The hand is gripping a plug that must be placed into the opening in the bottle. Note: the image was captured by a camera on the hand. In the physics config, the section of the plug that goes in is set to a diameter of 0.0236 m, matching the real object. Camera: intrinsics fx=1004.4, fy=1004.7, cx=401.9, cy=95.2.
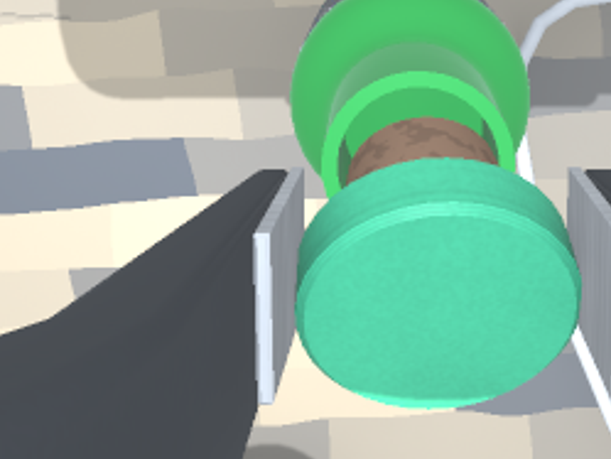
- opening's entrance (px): (418, 166)
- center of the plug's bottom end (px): (422, 178)
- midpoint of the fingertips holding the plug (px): (435, 233)
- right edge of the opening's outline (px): (498, 155)
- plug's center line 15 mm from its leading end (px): (432, 255)
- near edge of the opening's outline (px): (408, 87)
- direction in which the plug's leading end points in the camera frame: [-0.06, -0.56, 0.83]
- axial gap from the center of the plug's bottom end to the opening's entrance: 12 mm
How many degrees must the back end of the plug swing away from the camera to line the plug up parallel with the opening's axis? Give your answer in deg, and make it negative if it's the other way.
-21.7
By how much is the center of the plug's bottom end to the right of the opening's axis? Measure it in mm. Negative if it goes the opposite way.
0
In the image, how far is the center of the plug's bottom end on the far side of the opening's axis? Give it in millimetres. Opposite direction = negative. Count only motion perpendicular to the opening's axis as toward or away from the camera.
-2
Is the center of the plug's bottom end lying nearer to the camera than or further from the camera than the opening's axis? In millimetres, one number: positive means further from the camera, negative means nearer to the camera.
-2
